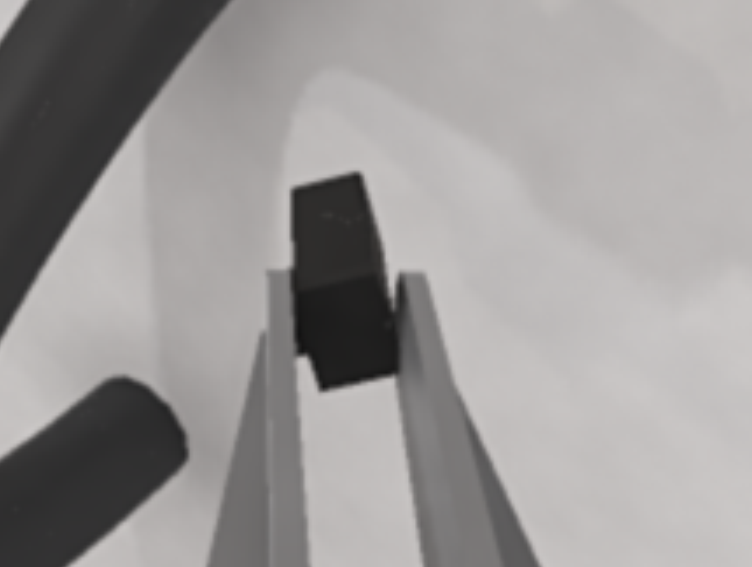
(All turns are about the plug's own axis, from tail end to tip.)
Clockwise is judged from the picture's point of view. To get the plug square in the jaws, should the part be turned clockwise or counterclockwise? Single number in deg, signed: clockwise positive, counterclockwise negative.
+18
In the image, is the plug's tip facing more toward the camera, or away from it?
Away
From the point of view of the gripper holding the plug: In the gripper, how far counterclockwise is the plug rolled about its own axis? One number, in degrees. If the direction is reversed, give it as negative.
+18
